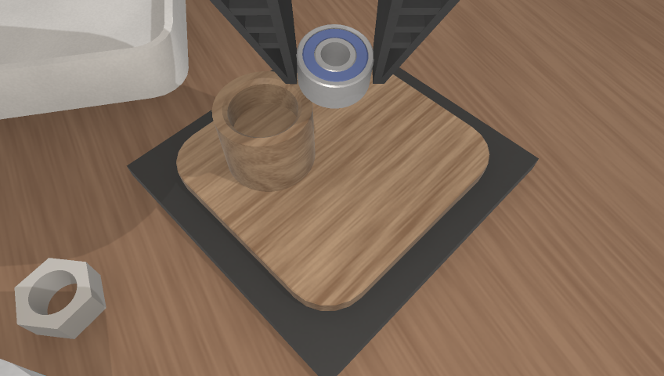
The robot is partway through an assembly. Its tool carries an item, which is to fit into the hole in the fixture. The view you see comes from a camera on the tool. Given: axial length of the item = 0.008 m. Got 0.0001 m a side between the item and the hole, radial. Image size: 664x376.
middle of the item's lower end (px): (333, 77)
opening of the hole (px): (262, 106)
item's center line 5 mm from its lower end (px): (334, 63)
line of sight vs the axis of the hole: 43 degrees
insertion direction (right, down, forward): [0.00, 0.54, 0.84]
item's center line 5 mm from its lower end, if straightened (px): (333, 60)
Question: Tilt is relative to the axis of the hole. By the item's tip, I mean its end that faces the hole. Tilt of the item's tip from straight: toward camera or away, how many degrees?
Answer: Away, 10°
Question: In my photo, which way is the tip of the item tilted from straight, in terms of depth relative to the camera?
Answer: Away from the camera
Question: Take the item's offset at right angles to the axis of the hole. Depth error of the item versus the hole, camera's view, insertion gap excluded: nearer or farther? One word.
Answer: farther
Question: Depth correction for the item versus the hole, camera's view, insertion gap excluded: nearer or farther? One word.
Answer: nearer
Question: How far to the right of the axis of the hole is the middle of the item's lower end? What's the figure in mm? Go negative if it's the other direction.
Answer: 17.3
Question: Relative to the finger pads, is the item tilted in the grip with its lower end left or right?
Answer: left
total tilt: 10 degrees
